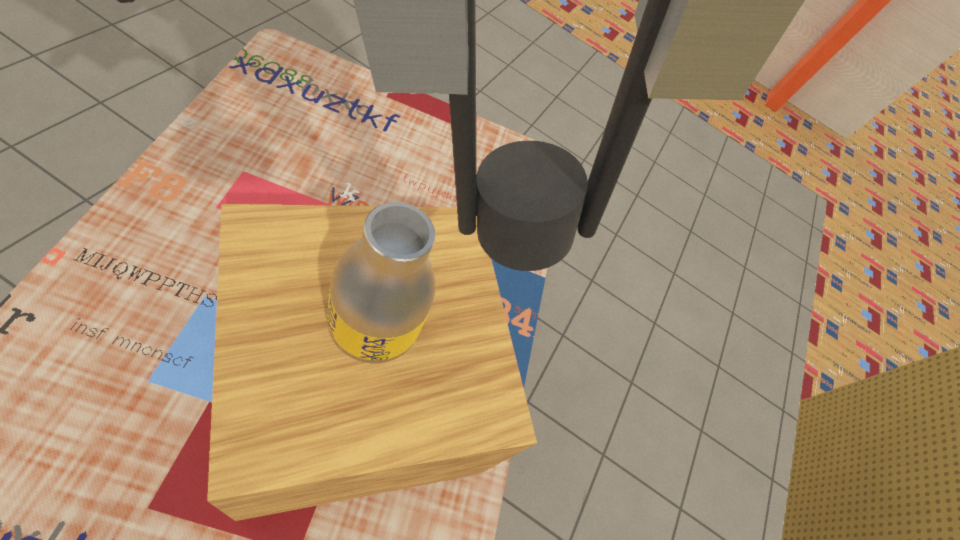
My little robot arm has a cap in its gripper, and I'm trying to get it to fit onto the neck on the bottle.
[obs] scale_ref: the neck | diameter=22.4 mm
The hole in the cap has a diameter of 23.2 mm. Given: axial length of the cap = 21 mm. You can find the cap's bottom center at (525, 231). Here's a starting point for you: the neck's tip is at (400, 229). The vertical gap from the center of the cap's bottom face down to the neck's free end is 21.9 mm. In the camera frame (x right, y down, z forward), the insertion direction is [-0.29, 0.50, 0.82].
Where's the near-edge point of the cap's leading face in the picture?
(512, 269)
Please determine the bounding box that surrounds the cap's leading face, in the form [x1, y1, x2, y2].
[477, 195, 573, 271]
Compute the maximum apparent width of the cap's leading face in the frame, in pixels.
97 px
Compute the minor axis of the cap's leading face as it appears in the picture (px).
76 px
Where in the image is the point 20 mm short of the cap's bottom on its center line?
(531, 181)
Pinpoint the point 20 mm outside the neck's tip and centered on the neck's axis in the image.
(412, 189)
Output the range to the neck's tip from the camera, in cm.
15.5 cm
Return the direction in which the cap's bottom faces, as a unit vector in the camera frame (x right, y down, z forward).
[0.00, 0.55, 0.84]
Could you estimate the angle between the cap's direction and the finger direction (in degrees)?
7°
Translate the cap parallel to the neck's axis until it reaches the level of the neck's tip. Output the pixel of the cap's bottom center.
(500, 269)
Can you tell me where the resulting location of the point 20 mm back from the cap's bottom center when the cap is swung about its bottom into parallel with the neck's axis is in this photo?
(555, 186)
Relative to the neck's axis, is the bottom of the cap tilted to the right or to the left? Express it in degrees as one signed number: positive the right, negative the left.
17
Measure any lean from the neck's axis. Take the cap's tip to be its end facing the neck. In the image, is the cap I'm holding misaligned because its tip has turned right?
Yes
